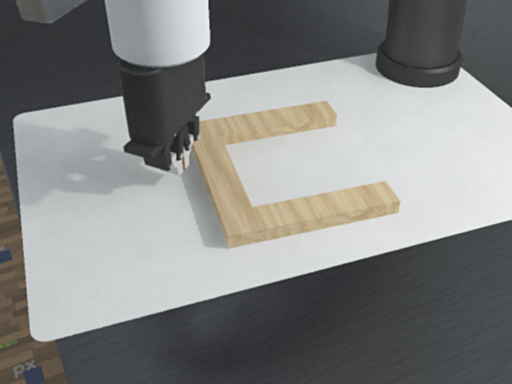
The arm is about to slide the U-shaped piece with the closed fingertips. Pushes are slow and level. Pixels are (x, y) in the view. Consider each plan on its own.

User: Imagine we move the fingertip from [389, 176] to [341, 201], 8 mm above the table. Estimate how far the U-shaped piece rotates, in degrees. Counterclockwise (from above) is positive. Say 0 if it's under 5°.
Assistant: -15

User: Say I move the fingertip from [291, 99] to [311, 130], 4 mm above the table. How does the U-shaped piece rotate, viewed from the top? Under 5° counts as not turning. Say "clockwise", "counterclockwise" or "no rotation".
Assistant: clockwise

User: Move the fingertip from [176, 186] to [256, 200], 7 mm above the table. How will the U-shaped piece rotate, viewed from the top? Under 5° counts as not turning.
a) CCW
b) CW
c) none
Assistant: a

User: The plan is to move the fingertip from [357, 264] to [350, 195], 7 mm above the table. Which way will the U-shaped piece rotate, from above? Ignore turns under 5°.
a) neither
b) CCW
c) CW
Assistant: b

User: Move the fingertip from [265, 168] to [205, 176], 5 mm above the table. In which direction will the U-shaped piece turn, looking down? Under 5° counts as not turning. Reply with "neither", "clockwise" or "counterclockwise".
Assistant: neither

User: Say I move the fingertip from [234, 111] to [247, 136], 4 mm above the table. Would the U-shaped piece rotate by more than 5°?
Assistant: No.
